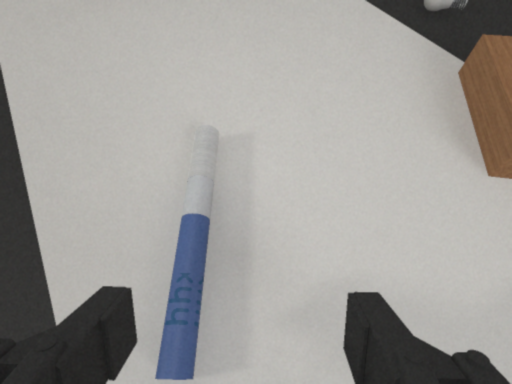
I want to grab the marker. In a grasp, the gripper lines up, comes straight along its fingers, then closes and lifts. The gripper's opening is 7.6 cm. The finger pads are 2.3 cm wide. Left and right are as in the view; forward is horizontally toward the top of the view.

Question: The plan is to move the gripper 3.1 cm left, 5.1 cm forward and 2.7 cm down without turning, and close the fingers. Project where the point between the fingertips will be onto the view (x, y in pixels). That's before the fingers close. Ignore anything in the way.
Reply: [188, 222]

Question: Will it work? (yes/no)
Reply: yes
